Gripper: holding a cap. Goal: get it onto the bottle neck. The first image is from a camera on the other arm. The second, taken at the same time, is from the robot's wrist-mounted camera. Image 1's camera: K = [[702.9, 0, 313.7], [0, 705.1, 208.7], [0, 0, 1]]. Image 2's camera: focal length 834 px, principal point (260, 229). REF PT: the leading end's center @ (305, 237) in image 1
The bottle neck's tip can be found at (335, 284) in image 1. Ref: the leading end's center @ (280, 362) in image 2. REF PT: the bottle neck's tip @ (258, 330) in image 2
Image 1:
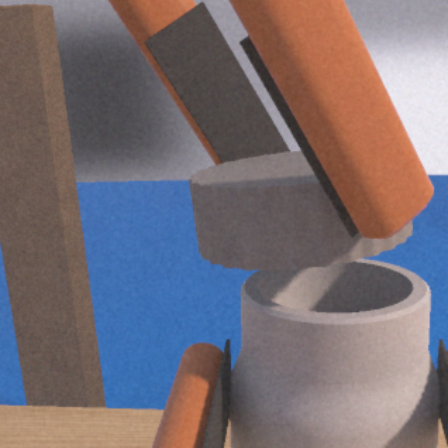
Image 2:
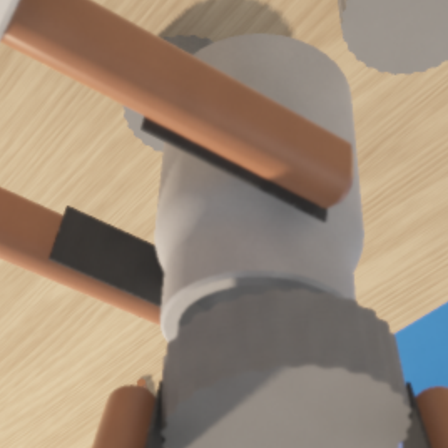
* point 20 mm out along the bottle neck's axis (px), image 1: (336, 196)
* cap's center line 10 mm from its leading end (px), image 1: (301, 193)
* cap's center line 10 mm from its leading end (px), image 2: (284, 405)
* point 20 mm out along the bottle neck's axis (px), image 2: (258, 416)
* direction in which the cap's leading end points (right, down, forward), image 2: [-0.06, -0.74, 0.67]
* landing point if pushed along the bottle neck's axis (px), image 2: (279, 318)
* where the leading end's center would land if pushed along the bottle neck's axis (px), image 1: (305, 282)
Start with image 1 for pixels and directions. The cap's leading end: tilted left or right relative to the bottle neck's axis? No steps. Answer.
right
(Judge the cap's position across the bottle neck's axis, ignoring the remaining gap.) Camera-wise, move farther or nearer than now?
Nearer
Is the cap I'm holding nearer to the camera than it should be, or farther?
It's farther than it should be.
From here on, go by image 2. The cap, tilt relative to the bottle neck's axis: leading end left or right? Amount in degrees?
left, 4°
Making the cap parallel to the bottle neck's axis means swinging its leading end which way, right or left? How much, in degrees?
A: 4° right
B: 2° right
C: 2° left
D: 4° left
A
